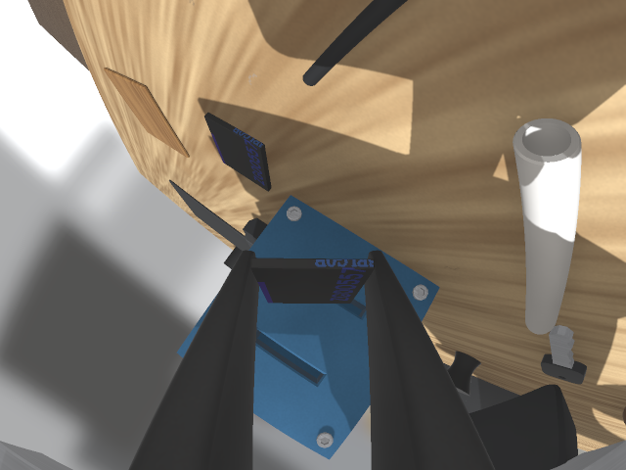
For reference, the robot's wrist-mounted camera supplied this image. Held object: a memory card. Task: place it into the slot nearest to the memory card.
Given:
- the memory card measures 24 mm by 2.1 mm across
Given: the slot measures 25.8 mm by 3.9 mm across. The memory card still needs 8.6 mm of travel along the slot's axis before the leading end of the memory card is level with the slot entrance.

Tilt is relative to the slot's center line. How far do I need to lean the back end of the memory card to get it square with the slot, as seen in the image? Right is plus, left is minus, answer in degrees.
-3°

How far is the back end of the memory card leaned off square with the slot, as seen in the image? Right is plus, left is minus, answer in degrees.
3°

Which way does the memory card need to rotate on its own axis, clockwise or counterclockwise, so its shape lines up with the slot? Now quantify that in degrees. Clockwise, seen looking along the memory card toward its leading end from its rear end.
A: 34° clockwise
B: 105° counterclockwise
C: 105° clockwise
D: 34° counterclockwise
A

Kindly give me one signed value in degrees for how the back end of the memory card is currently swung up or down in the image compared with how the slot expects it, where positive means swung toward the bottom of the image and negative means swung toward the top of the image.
-7°

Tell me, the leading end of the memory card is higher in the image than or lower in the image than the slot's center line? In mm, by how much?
lower, 3.9 mm
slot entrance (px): [331, 291]
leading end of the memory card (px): [309, 300]
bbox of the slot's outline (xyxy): [294, 264, 367, 317]
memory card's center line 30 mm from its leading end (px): [312, 266]
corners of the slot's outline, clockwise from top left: [301, 264], [367, 307], [361, 317], [294, 274]
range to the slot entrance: 9.8 cm
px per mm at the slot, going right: 3.1
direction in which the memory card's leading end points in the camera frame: [-0.03, 0.43, 0.90]
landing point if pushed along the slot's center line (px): [309, 303]
